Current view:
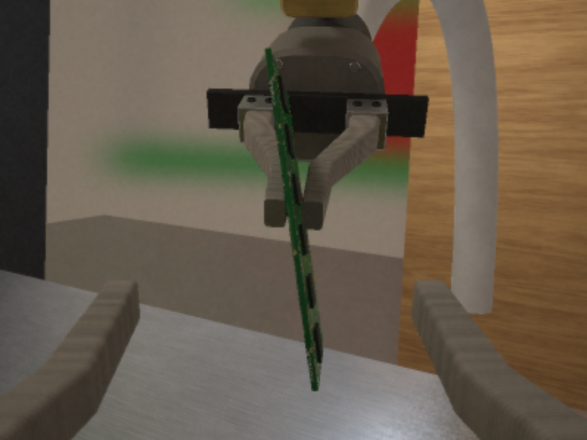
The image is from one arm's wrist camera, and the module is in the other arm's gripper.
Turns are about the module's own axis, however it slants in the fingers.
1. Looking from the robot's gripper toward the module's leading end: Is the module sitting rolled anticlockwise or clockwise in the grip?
clockwise
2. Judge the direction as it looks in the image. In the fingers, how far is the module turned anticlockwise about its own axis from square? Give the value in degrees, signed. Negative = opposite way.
12
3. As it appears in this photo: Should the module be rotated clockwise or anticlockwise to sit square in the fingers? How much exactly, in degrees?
clockwise, 12°
